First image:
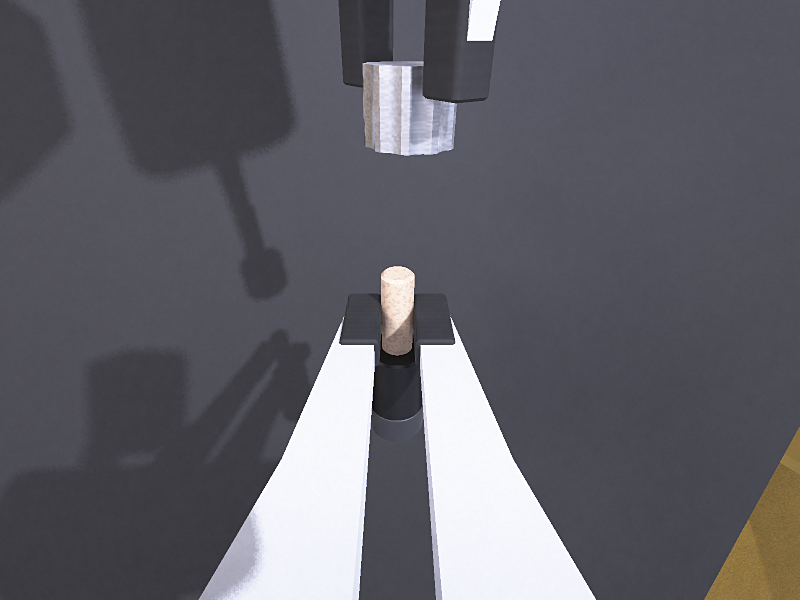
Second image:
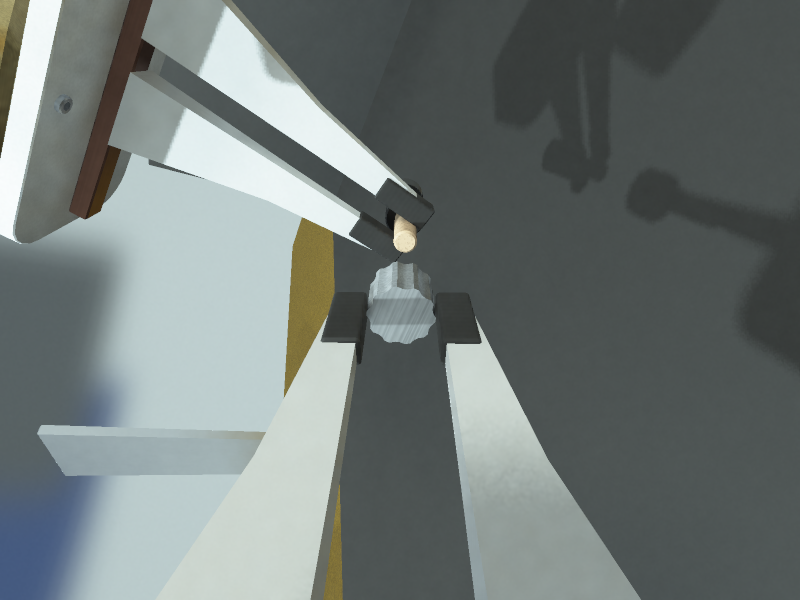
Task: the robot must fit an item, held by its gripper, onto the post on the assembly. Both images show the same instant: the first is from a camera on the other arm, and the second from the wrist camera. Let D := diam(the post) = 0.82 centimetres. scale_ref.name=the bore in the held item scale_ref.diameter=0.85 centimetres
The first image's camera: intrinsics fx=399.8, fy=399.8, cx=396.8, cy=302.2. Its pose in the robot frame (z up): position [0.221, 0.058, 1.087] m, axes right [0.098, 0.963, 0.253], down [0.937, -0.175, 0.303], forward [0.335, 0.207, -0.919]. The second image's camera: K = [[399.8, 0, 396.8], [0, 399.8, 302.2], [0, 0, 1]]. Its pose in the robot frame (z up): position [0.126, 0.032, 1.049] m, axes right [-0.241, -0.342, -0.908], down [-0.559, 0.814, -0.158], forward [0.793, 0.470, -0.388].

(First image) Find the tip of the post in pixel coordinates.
[397, 273]
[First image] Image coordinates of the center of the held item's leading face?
[409, 144]
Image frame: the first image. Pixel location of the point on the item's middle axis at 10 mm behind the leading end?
[410, 87]
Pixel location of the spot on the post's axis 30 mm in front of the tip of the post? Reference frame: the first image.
[398, 141]
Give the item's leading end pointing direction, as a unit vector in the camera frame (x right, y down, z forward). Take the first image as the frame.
[-0.01, 0.83, 0.55]
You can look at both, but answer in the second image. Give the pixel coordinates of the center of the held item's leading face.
[401, 289]
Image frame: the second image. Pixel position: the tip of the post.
[405, 242]
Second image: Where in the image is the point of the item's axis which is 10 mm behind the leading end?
[401, 308]
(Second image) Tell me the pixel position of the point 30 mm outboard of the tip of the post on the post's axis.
[405, 285]
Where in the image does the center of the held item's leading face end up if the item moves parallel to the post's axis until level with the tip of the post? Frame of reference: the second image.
[401, 247]
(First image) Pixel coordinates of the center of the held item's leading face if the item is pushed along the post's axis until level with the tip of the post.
[406, 273]
